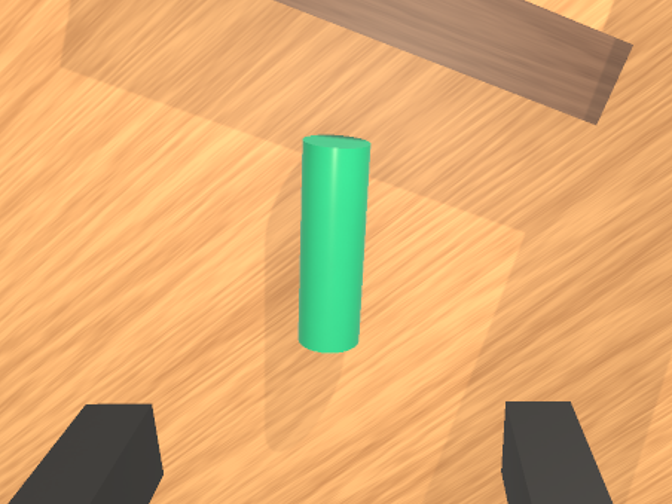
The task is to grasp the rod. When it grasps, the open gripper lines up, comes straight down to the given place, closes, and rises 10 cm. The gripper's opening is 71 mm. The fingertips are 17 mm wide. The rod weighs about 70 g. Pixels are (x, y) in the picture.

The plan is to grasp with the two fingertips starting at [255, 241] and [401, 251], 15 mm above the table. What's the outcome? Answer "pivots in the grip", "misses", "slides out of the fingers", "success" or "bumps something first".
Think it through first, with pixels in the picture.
Way in: clear.
The fingers overlap it by 16 mm from their tips.
Width at the pads: 30 mm
Once gripped, the pads press on it head-on.
Weight: about 70 g
Center of mass: [332, 246], 1 mm horizontally from the middle of where it's gripped
The pads can hold that.
Answer: success
